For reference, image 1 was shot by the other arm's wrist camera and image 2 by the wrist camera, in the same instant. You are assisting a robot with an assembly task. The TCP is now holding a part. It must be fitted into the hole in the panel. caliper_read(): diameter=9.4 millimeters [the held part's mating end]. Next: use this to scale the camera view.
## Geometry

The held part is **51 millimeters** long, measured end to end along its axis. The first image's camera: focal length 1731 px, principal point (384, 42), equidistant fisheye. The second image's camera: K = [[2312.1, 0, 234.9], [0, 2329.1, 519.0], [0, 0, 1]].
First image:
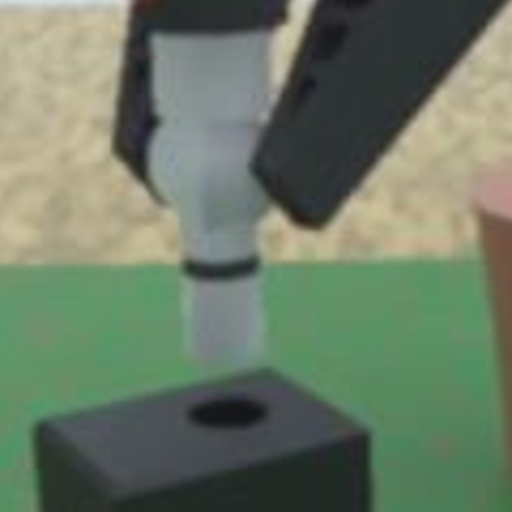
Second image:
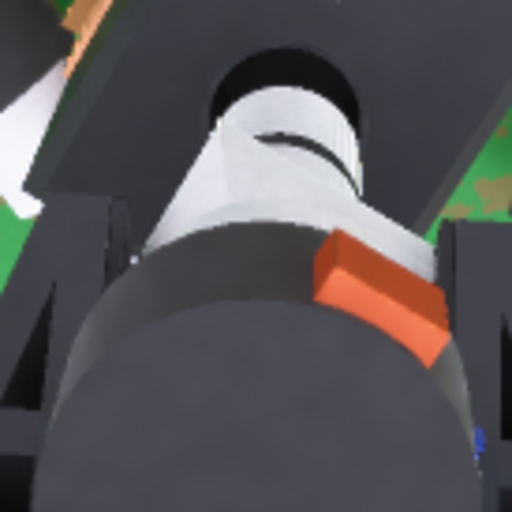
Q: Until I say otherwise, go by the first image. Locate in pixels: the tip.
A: (224, 351)
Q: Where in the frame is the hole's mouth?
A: (228, 411)
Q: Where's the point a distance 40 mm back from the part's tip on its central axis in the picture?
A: (211, 31)
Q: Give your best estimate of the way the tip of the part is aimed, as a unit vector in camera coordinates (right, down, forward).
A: [0.02, 0.98, 0.19]
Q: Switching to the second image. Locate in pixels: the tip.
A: (282, 161)
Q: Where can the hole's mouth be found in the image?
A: (284, 126)
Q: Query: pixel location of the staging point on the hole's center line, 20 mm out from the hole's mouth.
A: (276, 220)
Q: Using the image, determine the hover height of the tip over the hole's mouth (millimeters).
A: 8 mm
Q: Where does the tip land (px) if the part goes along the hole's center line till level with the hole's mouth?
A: (285, 126)
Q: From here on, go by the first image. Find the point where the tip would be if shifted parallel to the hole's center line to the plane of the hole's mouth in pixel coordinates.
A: (227, 411)
